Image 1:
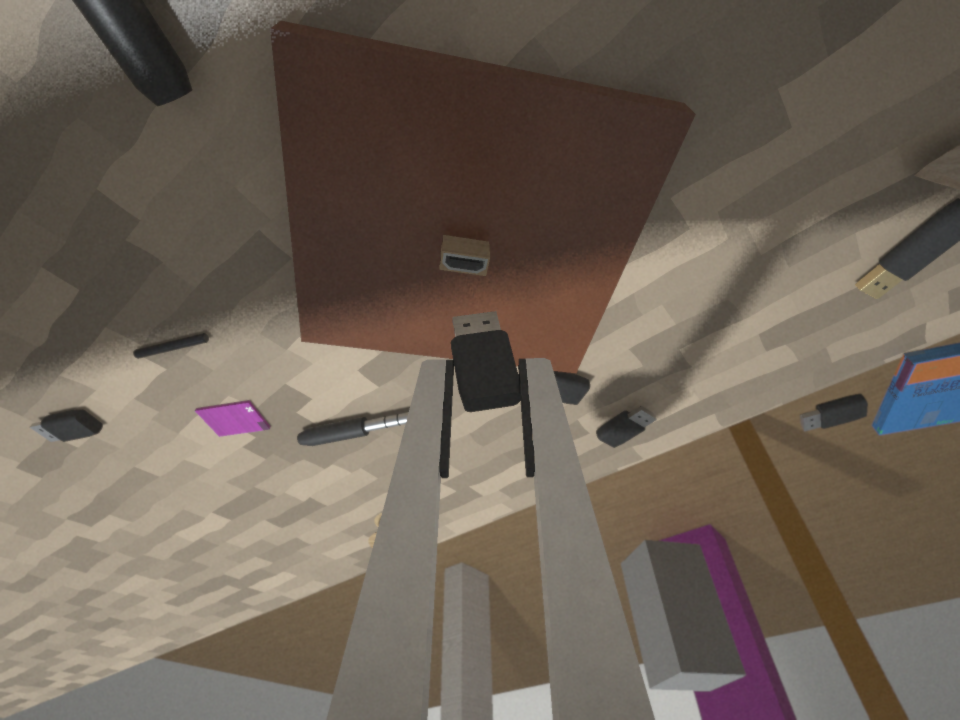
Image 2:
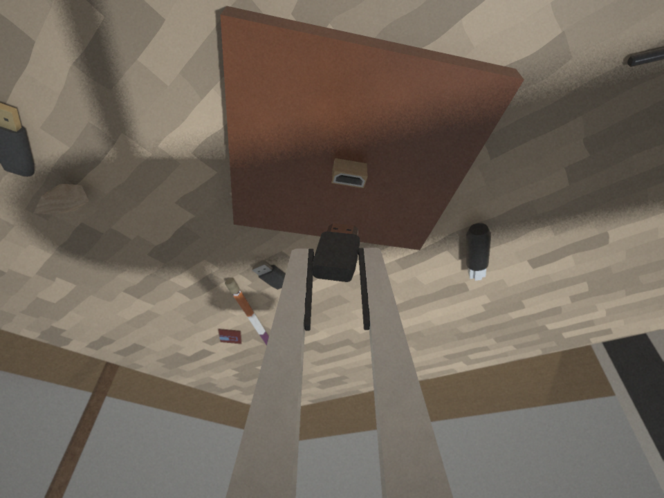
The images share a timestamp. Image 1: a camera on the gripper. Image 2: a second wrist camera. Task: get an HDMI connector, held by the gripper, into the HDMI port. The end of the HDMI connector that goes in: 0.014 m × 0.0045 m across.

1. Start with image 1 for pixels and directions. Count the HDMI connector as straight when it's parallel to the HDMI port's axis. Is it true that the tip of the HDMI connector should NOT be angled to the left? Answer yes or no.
yes
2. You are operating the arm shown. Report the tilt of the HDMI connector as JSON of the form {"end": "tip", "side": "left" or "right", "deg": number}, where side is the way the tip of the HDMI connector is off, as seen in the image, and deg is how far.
{"end": "tip", "side": "left", "deg": 9}
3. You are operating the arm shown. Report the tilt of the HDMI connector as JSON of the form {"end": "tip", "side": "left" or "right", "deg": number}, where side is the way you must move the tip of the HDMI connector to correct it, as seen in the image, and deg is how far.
{"end": "tip", "side": "right", "deg": 9}
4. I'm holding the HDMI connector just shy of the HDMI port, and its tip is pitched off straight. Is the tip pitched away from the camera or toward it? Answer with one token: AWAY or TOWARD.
TOWARD
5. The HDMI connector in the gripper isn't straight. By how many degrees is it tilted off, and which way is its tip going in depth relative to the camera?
10°, tip toward the camera
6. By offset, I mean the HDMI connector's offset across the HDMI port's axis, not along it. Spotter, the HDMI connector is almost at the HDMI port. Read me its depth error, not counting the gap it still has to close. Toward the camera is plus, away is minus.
+2 mm
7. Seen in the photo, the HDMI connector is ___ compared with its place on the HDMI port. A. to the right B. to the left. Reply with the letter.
A
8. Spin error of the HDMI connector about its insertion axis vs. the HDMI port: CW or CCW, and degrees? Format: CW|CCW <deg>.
CCW 11
